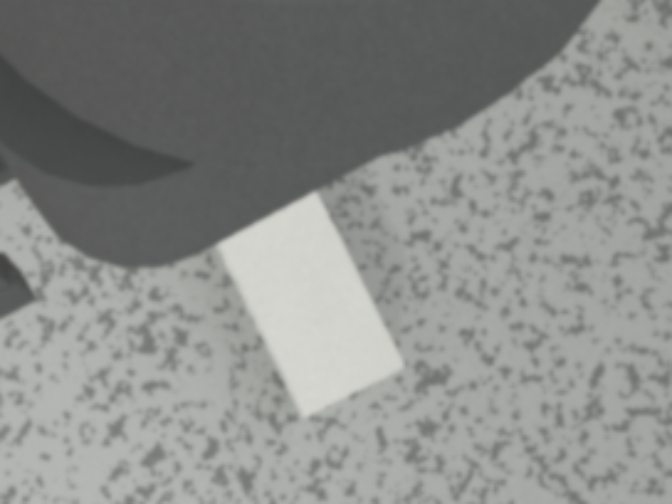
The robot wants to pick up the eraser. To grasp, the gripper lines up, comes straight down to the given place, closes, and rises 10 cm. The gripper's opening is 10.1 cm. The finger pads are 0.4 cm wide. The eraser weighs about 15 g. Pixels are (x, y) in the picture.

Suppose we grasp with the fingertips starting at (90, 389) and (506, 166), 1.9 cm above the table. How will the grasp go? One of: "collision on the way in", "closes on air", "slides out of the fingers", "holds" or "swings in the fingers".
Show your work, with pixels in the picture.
Way in: clear.
Between the pads: nothing. They close 0.6 cm short of it.
Answer: closes on air
